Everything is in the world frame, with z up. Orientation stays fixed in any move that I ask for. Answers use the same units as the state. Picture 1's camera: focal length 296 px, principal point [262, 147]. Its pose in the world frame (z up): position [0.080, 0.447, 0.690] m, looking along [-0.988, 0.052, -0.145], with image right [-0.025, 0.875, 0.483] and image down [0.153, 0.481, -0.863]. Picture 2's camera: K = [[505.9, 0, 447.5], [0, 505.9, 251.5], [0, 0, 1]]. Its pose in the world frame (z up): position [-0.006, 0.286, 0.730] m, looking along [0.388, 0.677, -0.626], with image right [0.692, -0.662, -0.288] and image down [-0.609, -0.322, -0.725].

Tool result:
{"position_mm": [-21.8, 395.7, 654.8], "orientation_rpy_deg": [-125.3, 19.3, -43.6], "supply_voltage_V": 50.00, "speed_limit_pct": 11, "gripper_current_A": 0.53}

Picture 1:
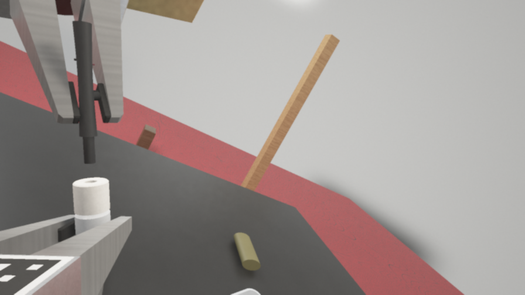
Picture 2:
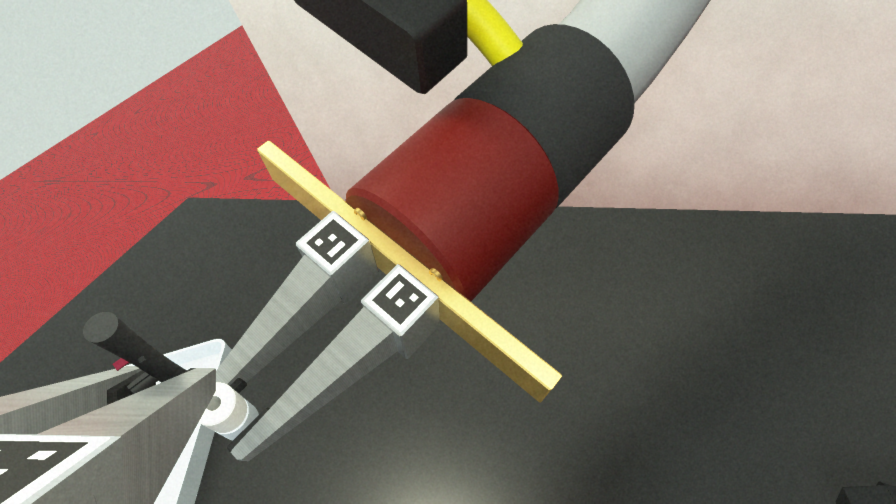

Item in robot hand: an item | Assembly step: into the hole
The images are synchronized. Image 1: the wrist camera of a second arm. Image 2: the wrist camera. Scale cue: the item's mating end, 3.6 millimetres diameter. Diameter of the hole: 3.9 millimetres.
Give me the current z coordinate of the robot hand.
654.8 mm
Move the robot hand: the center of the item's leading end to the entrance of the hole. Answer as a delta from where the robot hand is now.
[0.0, 3.1, -6.0]
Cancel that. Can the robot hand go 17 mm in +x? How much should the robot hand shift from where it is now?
[17.0, 0.0, 0.0]
